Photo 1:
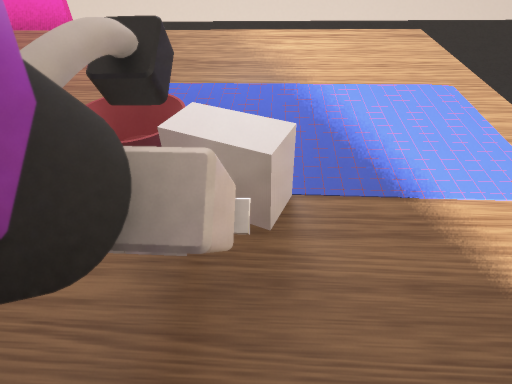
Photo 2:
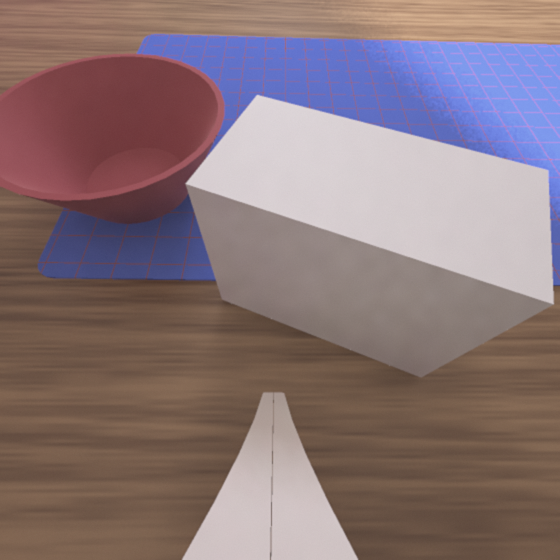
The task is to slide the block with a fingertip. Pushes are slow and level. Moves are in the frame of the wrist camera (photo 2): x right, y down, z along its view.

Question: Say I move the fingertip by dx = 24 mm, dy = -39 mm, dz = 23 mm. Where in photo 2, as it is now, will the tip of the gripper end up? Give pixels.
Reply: (326, 296)

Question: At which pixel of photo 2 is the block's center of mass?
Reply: (347, 249)

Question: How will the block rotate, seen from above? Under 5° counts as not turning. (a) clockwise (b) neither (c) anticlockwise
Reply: b
